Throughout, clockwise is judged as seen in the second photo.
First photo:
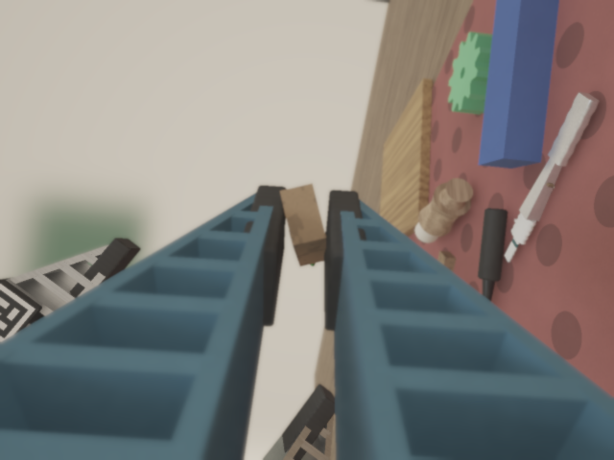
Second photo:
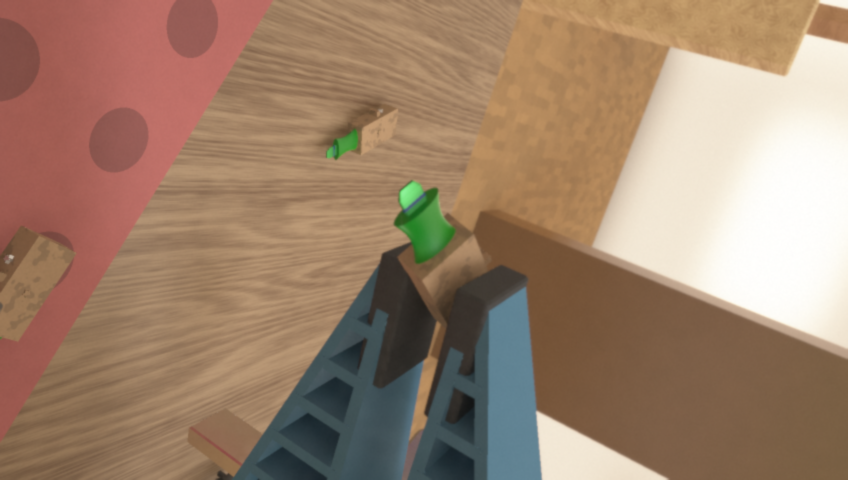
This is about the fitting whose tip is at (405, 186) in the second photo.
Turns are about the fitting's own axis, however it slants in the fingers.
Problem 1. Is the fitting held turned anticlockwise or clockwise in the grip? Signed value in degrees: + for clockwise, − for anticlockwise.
17
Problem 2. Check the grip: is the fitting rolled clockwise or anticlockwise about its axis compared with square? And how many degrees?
clockwise, 17°
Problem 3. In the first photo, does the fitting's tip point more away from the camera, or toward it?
away
